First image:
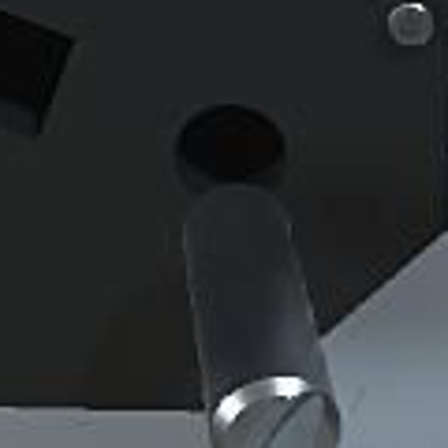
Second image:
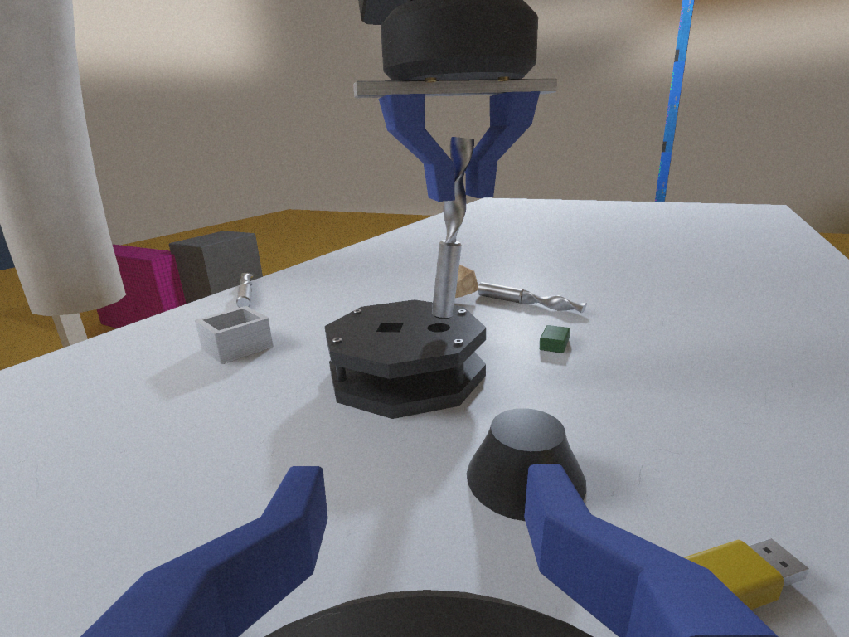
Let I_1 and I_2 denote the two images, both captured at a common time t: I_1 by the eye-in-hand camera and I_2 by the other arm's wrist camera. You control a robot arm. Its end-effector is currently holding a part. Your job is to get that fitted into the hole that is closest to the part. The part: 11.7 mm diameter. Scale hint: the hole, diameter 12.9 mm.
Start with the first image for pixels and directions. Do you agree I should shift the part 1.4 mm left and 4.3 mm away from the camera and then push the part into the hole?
Not yet. That move goes the wrong way. Swing the part's tail end 8° left, pivoting on its leading end. Move the part 1.4 mm left and 4.3 mm toward the camera. Then guide it straight in.
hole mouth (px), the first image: (230,157)
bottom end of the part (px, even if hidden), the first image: (234,226)
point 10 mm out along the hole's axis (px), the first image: (225,196)
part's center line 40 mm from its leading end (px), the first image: (276,434)
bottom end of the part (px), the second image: (442,315)
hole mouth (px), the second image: (438,327)
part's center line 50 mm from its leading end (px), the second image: (452,223)
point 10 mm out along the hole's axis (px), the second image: (438,311)
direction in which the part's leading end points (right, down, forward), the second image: [-0.10, 0.94, 0.33]
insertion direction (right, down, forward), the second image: [0.04, 0.93, 0.37]
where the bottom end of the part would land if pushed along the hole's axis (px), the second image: (442,330)
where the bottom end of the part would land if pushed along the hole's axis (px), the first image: (238,192)

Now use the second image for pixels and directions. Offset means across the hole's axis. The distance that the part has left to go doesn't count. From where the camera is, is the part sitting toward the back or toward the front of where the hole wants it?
front

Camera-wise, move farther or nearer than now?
Farther
